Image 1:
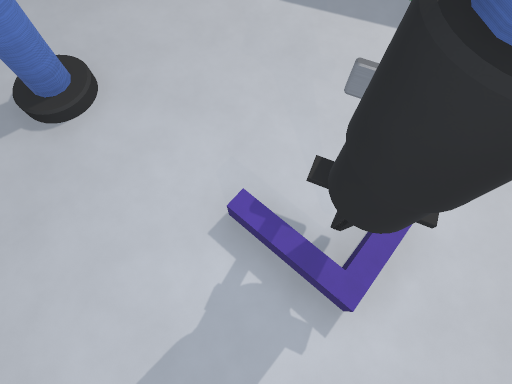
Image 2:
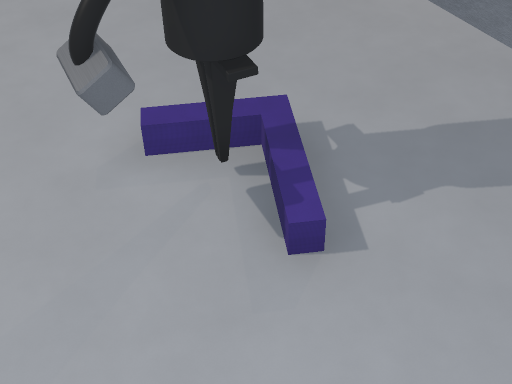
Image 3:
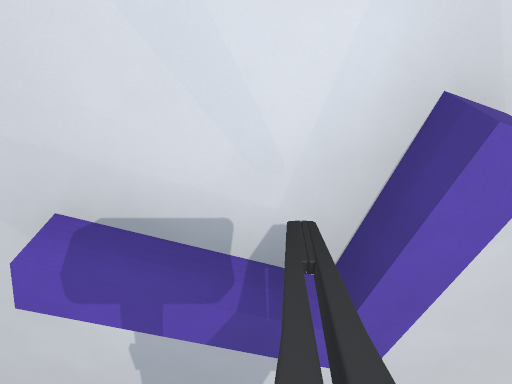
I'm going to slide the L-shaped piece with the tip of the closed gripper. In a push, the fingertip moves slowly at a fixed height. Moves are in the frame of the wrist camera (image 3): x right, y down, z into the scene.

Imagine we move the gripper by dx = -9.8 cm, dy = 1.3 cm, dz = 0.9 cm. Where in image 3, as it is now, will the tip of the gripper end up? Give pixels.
(49, 257)

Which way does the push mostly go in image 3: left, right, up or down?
left

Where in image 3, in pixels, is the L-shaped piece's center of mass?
(286, 274)

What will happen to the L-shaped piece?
It slides, and turns counterclockwise by about 5° (seen from above).
